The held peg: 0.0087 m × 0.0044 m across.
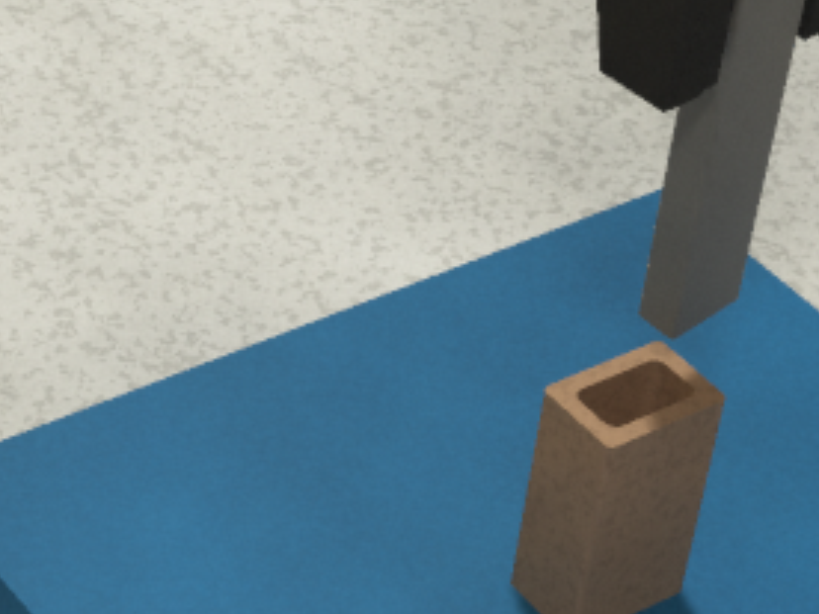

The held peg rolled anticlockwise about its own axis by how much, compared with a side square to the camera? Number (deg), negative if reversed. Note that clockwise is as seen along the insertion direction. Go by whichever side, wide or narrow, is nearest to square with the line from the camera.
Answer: -35
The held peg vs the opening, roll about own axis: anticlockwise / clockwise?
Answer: anticlockwise
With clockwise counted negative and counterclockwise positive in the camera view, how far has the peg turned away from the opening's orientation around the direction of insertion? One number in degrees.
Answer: +7°
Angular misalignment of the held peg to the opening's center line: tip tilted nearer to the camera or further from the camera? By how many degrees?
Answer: 6 degrees further
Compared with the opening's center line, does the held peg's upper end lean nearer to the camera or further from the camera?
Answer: nearer
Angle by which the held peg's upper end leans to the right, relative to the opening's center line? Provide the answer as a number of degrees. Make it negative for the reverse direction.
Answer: 0
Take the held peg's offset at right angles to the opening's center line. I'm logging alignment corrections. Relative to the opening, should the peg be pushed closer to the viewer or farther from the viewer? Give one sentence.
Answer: It should be pushed closer to the viewer.
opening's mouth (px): [635, 393]
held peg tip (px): [688, 304]
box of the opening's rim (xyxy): [577, 361, 693, 425]
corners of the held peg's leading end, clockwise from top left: [635, 312], [704, 269], [741, 297], [672, 341]
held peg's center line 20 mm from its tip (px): [724, 132]
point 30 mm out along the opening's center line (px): [692, 110]
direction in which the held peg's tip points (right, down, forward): [-0.05, 0.69, 0.72]
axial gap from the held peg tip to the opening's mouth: 6.5 mm
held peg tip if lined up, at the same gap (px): [647, 335]
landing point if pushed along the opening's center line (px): [676, 362]
